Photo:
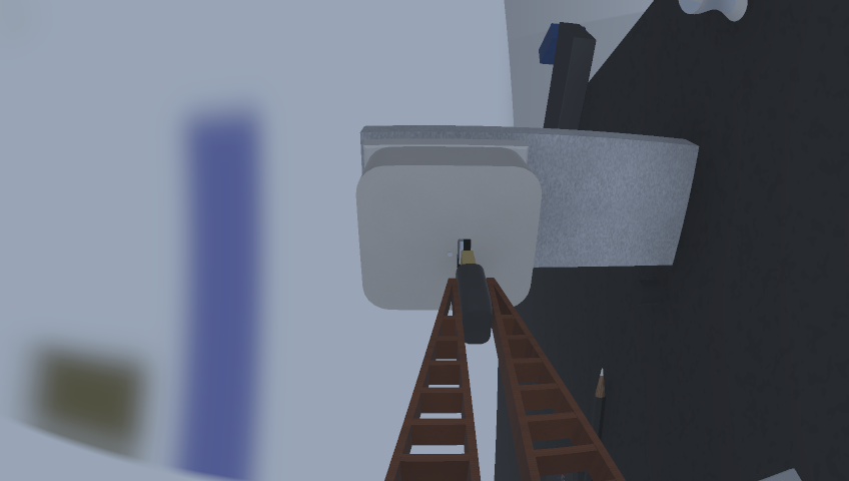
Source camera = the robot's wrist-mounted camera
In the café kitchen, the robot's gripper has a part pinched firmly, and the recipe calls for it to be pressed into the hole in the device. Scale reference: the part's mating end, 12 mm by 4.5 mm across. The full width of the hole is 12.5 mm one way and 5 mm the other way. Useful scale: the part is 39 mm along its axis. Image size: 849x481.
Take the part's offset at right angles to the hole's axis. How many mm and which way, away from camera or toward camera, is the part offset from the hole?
2.6 mm away from the camera.
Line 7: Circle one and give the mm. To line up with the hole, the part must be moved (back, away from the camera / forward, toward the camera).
Forward, toward the camera, 2.6 mm
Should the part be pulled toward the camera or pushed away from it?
pulled
